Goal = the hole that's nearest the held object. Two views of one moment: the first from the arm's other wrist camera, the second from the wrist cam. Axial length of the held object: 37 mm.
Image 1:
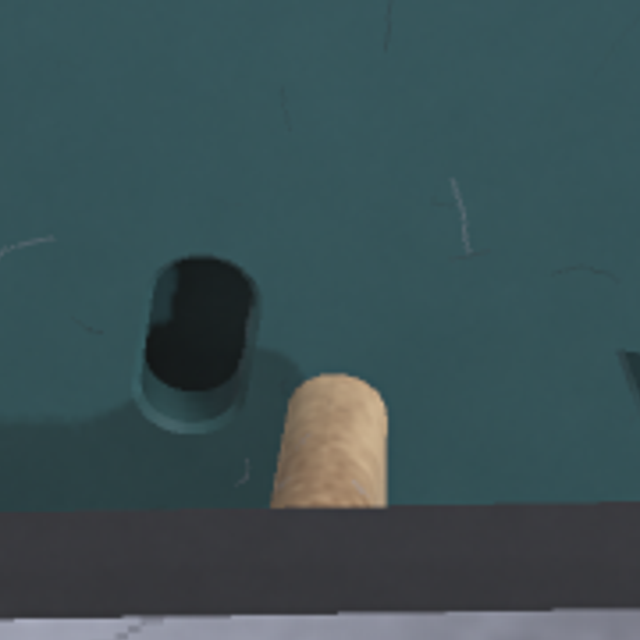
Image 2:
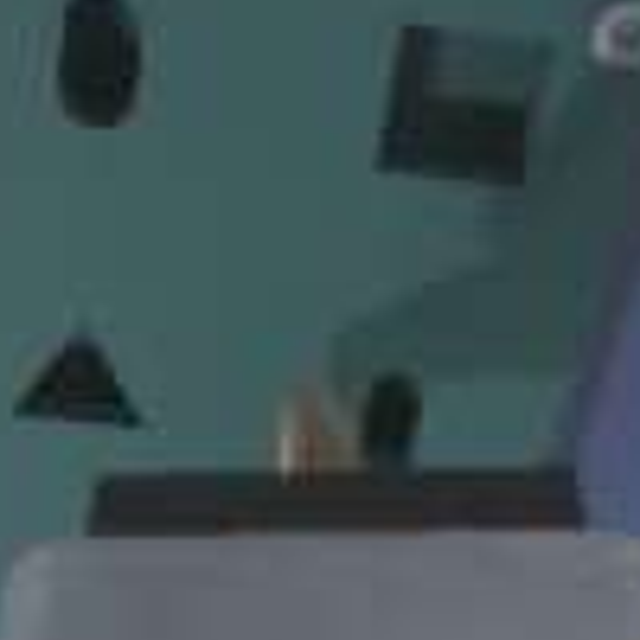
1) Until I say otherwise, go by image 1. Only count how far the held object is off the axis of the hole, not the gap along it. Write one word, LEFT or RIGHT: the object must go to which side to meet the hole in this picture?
LEFT

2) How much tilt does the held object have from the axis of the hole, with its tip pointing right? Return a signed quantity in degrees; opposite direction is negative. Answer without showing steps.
+5

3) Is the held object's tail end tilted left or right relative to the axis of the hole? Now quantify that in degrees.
5 degrees left

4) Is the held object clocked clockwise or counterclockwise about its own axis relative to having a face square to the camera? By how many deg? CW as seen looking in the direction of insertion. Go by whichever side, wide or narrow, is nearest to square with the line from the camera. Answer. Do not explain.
7 degrees counterclockwise

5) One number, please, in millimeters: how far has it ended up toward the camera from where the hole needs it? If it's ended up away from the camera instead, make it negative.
-3.0 mm

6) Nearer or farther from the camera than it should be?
farther

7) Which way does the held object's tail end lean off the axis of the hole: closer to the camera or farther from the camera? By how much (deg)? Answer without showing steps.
1 degree farther

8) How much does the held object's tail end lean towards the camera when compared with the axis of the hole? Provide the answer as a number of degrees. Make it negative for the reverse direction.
-1

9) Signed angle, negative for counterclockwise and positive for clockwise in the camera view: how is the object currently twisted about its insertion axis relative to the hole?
-10°
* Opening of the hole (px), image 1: [196, 346]
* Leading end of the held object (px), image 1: [337, 456]
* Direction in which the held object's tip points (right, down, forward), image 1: [0.11, -0.69, 0.72]
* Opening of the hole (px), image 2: [393, 424]
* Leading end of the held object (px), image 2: [311, 442]
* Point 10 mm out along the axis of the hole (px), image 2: [399, 476]
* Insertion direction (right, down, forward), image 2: [-0.03, -0.68, 0.73]
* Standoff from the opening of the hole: 7.8 mm
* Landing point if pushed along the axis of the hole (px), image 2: [309, 401]
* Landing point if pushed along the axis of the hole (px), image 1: [337, 389]
